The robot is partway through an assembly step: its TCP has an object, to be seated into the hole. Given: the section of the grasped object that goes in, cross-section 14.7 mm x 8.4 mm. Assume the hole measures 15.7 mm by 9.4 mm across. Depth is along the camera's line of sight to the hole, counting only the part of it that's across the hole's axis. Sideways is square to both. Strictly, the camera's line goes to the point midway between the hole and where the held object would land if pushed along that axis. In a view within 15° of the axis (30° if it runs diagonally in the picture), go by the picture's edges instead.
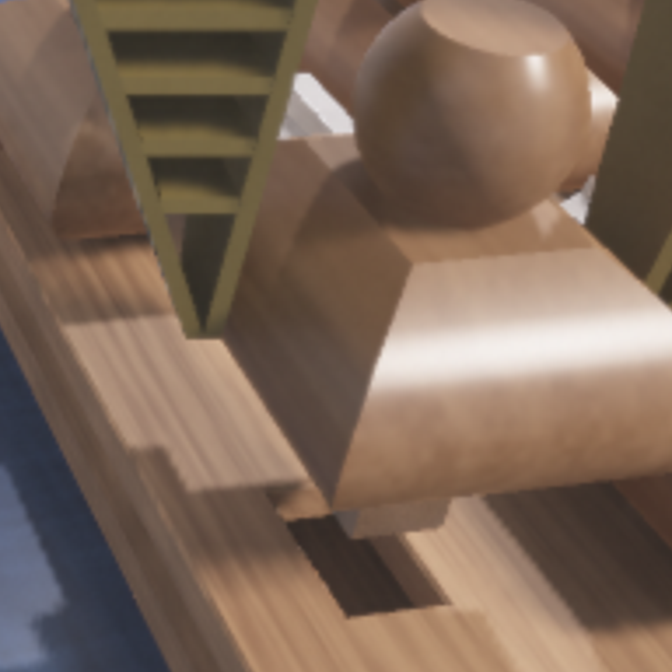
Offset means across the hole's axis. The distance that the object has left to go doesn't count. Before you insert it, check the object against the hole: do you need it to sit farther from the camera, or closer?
Closer

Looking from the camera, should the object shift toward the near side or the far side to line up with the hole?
Near side

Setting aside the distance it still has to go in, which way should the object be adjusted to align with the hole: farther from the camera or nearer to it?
Nearer

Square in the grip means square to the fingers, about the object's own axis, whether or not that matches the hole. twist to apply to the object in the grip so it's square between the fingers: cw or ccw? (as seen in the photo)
cw

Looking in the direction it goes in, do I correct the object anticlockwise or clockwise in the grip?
clockwise

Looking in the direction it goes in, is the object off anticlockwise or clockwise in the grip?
anticlockwise

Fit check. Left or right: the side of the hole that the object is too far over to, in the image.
Left

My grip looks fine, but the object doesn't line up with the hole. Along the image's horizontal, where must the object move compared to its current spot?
To the right of it.
